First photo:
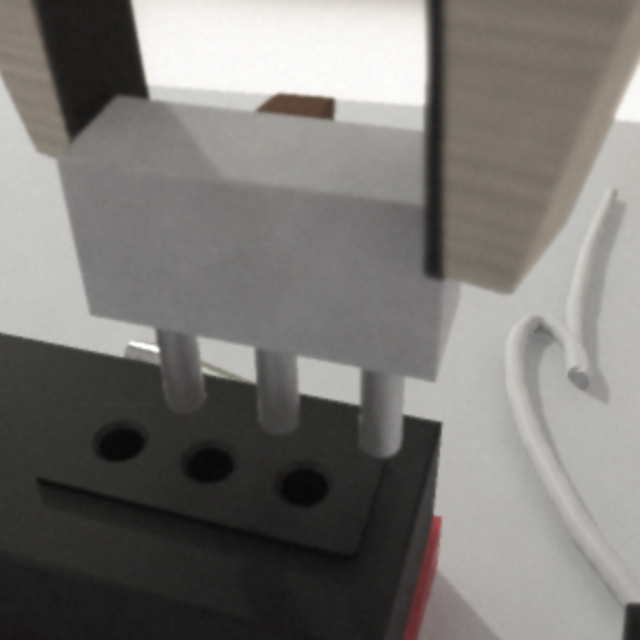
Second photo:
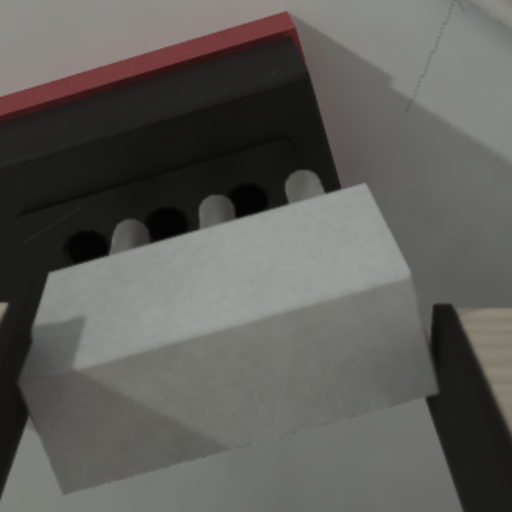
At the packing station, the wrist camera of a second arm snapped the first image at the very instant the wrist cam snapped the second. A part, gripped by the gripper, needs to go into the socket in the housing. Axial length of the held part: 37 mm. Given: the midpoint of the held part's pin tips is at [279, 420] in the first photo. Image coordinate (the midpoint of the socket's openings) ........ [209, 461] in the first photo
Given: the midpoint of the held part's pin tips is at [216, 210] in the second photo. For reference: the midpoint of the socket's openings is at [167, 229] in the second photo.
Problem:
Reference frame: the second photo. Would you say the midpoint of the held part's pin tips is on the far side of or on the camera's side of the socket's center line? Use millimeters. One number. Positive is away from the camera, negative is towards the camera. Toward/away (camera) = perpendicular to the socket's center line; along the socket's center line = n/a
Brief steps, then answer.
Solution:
The second photo: leading end at [216, 210], socket at [167, 229]
The first photo: leading end at [279, 420], socket at [209, 461]
Let g be the gap along the axis, d the offset away from the second photo's camera, and s the offset to the right in the second photo
s ≈ 6.8 mm
In the second photo it looks -2.6 mm out along the axis: 0.46 g + 0.89 d - 0.05 s = -2.6
In the first photo it looks 3.6 mm out along the axis: 0.67 g - 0.54 d - 0.51 s = 3.6
Solving: g = 6.0 mm, d = -5.6 mm
Final answer: -5.6
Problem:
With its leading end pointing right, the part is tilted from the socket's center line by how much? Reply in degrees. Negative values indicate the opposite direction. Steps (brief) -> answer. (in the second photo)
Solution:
Leading end at [216, 210]
30 mm back along its center line: [227, 346]
If it were straight, that would be at [227, 346]
The difference has a component of 0.0 px right
At about 10.08 px/mm, that's 0.0 / 10.08 = 0.0 mm
Its back end leans asin(0.0 / 30) = 0° that way
Final answer: 0
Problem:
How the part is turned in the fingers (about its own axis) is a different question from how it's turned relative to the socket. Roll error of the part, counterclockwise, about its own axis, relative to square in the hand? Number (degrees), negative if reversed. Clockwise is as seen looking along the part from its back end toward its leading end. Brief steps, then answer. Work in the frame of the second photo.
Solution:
Across its leading end, its midline runs from [115, 239] to [318, 181]
Square in the fingers, that would run from [110, 212] to [321, 209]
So it's rolled about 16° counterclockwise
Final answer: 16
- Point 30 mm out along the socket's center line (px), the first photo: [183, 263]
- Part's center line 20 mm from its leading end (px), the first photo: [272, 286]
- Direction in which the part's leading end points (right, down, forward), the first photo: [0.06, 0.77, 0.63]
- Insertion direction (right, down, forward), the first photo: [0.06, 0.77, 0.63]
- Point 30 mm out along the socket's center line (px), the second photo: [162, 360]
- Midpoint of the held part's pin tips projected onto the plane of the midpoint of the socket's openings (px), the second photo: [215, 191]
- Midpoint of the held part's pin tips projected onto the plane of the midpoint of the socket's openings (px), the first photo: [281, 454]
